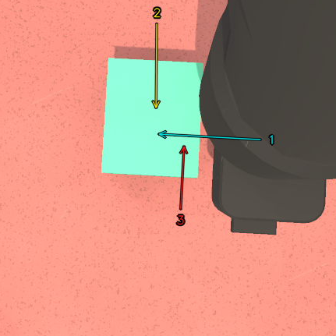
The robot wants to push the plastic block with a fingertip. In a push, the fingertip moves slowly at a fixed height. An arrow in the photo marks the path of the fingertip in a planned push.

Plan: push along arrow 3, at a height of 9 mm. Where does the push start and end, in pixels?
From (180, 209) to (184, 146)

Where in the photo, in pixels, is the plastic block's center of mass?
(153, 121)

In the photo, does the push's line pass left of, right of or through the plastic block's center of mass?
Right of it

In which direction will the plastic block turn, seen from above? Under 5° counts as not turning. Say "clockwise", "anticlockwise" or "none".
anticlockwise
